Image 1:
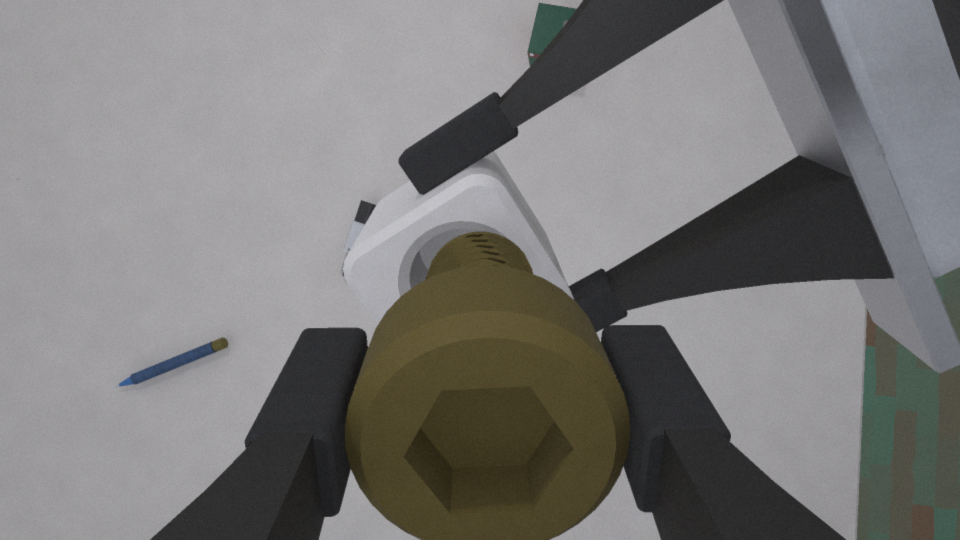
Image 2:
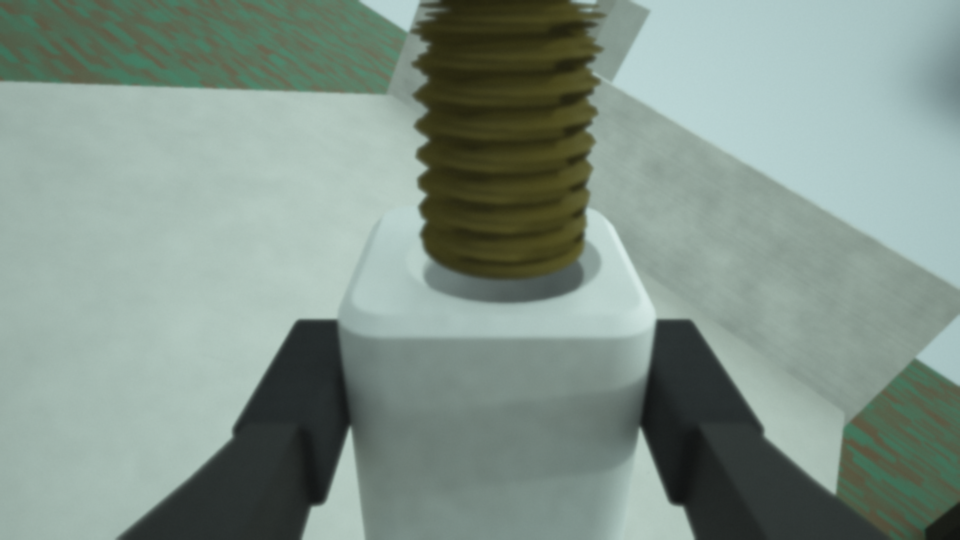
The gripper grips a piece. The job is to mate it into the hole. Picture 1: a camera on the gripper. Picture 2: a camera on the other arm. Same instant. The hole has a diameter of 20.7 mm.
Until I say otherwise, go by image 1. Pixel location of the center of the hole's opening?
x=463, y=283

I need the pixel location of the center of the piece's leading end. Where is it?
x=480, y=280

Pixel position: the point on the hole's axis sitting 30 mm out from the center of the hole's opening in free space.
x=461, y=359

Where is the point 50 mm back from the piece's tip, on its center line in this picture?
x=488, y=447

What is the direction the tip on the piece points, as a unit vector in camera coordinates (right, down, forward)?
[-0.02, -0.34, 0.94]

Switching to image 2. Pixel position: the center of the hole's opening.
x=503, y=254

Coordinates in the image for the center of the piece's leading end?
x=502, y=244

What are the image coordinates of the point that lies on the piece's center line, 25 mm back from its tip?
x=507, y=19

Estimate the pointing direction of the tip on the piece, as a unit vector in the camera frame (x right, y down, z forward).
[0.00, 0.89, 0.45]

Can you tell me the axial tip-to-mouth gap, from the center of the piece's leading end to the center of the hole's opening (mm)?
3.1 mm

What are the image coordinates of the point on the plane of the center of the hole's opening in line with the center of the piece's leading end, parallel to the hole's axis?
x=502, y=267

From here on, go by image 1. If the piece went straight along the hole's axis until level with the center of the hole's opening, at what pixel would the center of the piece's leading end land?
x=479, y=274

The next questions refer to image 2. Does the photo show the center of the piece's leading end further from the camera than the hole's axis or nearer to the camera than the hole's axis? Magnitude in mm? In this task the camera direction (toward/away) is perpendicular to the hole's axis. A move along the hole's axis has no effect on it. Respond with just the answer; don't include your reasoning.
nearer, 3.7 mm

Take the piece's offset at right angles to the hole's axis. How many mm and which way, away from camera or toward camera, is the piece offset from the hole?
3.7 mm toward the camera.
